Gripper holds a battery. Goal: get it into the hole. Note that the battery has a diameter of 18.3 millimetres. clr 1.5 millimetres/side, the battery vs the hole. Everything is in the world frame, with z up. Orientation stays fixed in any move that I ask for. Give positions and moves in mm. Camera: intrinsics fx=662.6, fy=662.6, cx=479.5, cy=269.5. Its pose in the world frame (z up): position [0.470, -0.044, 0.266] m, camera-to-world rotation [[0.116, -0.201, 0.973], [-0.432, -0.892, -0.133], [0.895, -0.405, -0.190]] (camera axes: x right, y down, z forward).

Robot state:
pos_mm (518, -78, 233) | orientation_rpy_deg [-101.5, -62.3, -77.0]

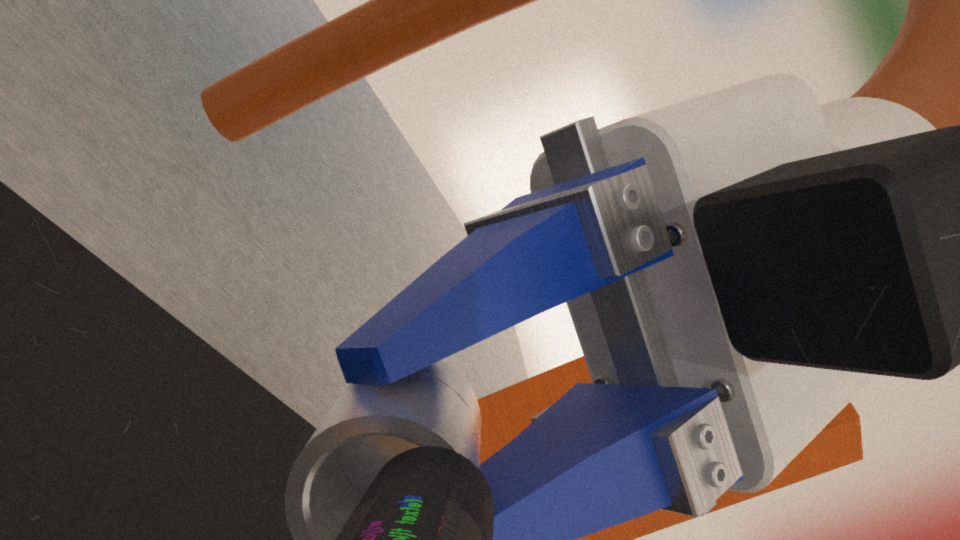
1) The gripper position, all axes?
(518, -78, 233)
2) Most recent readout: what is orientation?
[-101.5, -62.3, -77.0]
